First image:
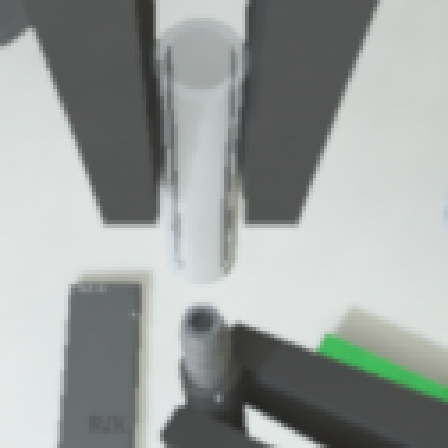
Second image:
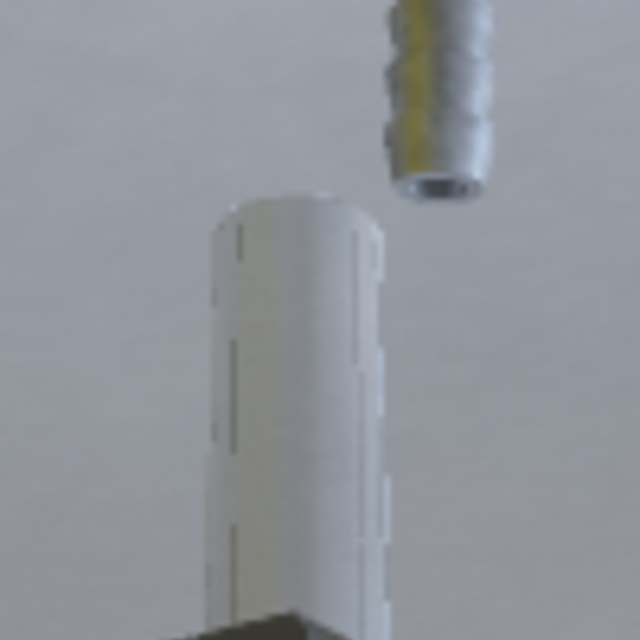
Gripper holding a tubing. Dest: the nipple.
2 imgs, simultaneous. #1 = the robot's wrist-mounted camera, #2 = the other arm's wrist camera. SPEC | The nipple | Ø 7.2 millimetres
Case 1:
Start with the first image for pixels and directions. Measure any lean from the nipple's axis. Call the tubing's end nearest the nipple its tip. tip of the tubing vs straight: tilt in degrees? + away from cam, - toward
+7°
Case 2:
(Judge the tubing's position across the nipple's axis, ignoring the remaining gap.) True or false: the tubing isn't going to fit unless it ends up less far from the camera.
True
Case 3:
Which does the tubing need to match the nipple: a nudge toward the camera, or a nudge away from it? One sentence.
It needs a nudge toward the camera.
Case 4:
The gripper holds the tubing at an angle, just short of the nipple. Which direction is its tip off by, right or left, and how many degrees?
Left, 3 degrees
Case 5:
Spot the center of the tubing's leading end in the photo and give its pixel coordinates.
(201, 252)
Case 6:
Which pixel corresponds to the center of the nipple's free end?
(201, 321)
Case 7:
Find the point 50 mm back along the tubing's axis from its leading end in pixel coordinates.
(201, 78)
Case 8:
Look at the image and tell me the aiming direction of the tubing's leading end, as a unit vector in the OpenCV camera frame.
[0.00, 0.45, 0.89]
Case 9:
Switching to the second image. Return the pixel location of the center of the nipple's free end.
(439, 188)
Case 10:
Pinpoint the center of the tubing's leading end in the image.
(297, 231)
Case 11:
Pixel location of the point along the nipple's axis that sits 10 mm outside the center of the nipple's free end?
(435, 350)
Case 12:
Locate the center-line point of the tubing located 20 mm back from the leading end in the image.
(297, 547)
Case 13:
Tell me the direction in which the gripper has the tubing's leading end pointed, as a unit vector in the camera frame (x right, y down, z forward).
[-0.04, -0.77, 0.63]
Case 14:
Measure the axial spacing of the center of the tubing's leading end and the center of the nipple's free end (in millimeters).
0.8 mm
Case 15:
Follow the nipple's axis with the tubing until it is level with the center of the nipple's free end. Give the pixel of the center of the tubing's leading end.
(297, 219)
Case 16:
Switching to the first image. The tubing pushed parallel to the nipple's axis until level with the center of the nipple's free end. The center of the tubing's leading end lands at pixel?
(201, 255)
